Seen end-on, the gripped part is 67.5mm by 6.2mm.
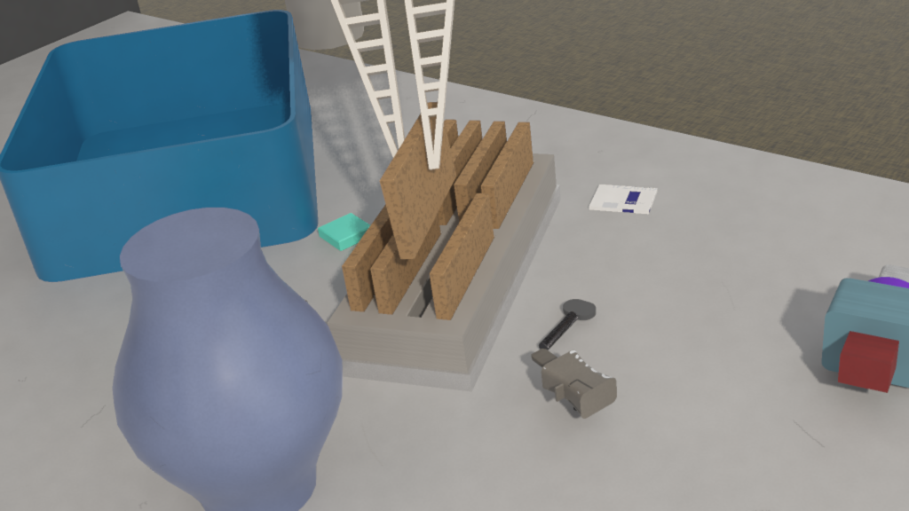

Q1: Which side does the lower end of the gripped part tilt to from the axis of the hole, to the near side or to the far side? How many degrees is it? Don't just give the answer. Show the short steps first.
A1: Lower end at x=430, y=215
30 mm back along its center line: x=415, y=156
If it were straight, that would be at x=421, y=155
The difference has a component of 0.2 px to the near side
At about 1.06 px/mm, that's 0.2 / 1.06 = 0.2 mm
Its rear end leans asin(0.2 / 30) = 0° that way
Answer: 0 deg

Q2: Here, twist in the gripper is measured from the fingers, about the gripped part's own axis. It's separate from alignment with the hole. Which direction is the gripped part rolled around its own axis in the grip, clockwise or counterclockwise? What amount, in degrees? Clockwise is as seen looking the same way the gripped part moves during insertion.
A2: clockwise, 17 deg

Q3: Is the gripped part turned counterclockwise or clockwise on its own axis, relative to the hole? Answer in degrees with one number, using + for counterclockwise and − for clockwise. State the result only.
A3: 2

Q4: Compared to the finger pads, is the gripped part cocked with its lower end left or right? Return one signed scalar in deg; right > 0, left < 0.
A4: 2

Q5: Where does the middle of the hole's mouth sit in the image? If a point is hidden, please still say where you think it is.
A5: x=438, y=272

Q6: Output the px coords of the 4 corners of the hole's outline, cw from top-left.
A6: x=454, y=233, x=467, y=234, x=420, y=316, x=406, y=315

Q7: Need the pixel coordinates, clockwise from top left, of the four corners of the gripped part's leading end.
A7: x=444, y=176, x=456, y=176, x=414, y=259, x=400, y=259

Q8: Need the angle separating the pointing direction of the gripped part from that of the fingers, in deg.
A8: 32 deg

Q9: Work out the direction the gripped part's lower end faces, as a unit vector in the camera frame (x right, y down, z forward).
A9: [0.19, 0.82, 0.54]

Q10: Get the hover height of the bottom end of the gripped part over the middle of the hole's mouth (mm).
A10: 30.3 mm

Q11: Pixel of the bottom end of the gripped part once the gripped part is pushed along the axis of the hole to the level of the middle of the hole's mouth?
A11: x=438, y=272

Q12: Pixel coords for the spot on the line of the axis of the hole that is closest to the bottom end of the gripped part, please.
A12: x=430, y=215

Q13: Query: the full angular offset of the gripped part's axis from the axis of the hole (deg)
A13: 5 deg
